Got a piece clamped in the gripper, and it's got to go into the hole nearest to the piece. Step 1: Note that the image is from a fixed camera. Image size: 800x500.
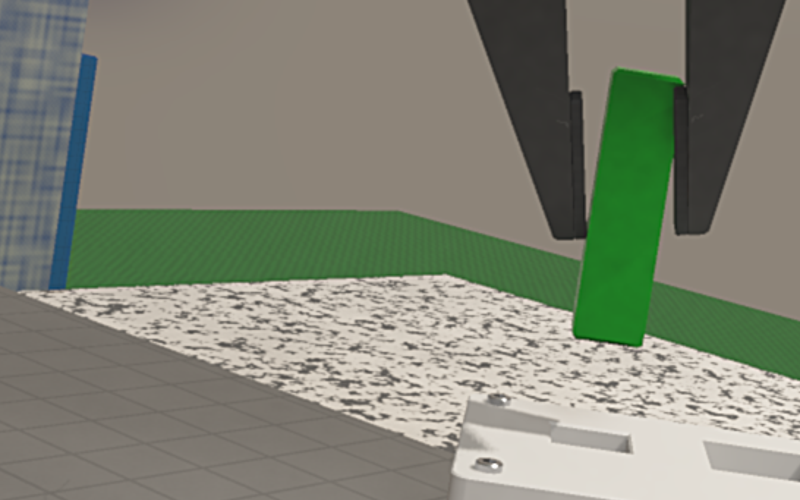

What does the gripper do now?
Shift the piece 0.7 mm farther from the camera. Then push it straight in.

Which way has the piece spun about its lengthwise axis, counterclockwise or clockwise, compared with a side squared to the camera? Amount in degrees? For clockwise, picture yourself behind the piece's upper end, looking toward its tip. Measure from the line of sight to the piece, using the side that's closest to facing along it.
3.2 degrees counterclockwise

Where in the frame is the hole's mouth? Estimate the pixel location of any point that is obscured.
[590, 437]

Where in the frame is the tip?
[605, 338]

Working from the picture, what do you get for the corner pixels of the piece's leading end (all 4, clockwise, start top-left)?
[575, 327], [634, 336], [637, 348], [575, 339]

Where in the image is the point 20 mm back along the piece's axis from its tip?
[624, 221]

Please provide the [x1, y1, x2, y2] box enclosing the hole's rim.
[551, 422, 631, 453]

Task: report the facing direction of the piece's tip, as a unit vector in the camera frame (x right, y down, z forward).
[-0.16, 0.99, 0.03]

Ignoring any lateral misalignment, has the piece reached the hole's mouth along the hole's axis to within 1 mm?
no

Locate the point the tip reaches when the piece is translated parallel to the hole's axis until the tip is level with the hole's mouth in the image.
[590, 438]
